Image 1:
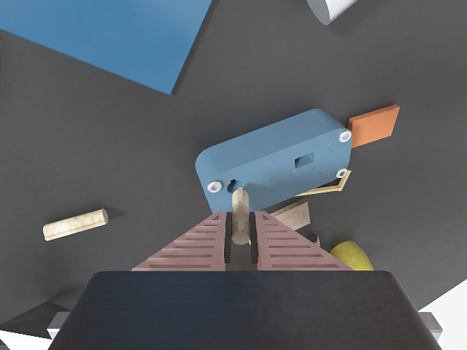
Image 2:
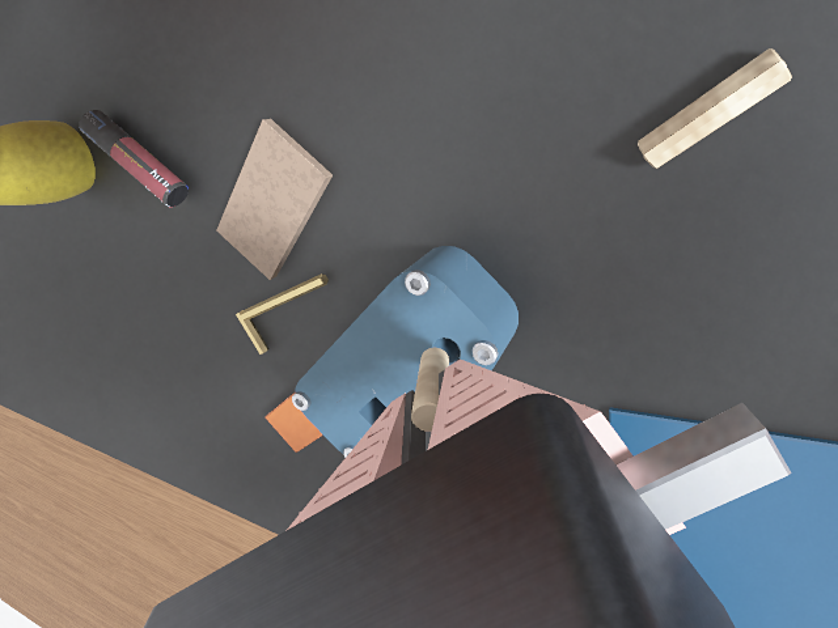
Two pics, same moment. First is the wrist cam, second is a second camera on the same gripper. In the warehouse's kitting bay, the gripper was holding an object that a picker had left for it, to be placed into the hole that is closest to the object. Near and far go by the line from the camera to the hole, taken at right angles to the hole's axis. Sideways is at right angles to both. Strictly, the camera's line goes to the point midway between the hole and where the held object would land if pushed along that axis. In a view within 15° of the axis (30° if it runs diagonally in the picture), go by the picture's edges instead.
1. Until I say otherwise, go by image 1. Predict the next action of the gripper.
Tilt the object's rear end 15.5° right and 14.4° to the far side, pivoting on its leading end. Twist it 11.6° counterclockwise, as seen from its rear end. Shift the object 0.5 mm left and 0.9 mm to the near side. Then push it straight in.
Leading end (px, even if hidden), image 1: [240, 195]
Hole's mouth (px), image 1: [235, 187]
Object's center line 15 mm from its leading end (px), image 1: [240, 215]
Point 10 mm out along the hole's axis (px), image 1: [242, 201]
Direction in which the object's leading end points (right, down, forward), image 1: [0.01, -0.54, 0.84]
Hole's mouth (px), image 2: [446, 351]
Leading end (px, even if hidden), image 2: [435, 359]
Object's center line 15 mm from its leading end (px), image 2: [431, 386]
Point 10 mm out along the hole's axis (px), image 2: [431, 369]
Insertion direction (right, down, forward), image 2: [0.42, -0.42, 0.81]
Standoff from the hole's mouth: 5.4 mm
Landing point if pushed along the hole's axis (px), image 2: [442, 350]
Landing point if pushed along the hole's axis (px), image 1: [236, 188]
